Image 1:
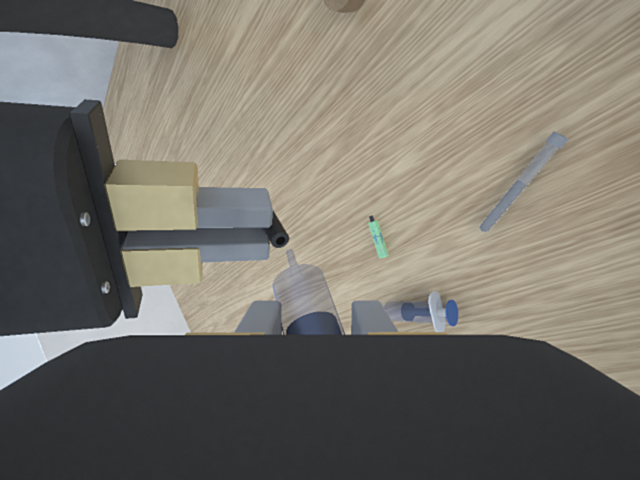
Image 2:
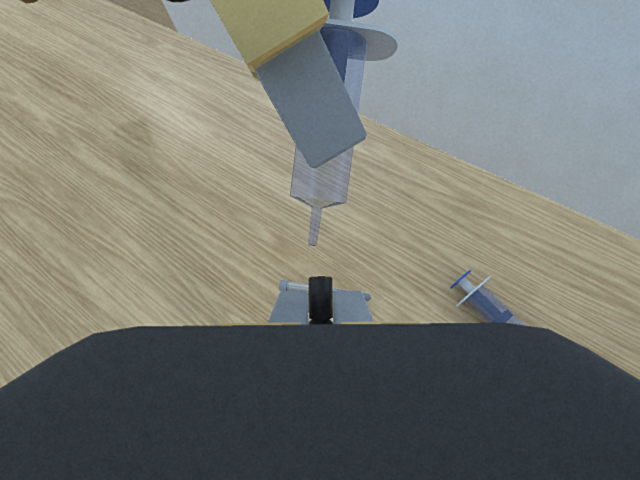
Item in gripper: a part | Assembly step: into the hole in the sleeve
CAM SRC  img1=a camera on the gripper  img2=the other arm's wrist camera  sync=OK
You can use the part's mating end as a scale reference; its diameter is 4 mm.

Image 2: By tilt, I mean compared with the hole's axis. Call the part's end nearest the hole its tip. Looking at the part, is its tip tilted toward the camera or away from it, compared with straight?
away
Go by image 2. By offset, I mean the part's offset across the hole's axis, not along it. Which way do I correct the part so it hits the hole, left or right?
right
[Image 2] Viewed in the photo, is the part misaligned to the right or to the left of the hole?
Left
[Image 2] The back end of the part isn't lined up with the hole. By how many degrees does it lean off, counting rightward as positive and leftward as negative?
+7.7°
